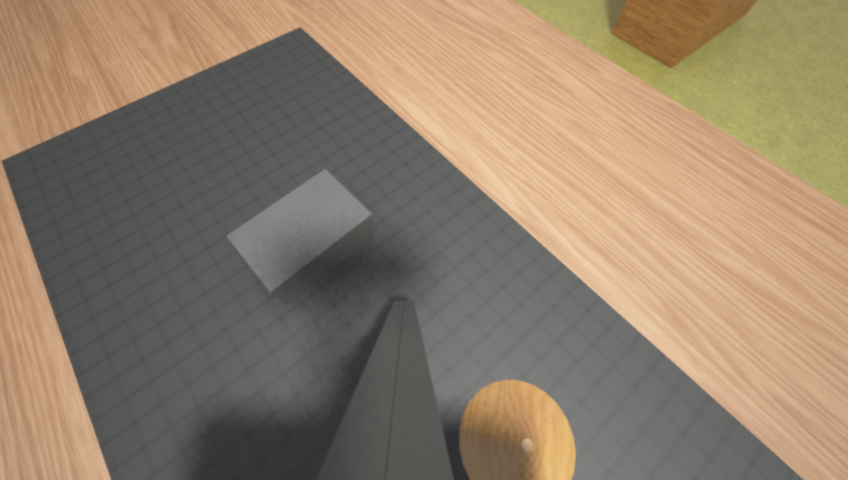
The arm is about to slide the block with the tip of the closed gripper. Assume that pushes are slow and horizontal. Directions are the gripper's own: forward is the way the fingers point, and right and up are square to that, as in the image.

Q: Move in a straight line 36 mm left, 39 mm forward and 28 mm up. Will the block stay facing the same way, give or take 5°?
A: No.

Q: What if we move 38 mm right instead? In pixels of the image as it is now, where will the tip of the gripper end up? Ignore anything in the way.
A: (483, 313)

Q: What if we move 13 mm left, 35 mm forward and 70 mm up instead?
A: (378, 150)

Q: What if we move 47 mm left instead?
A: (309, 311)
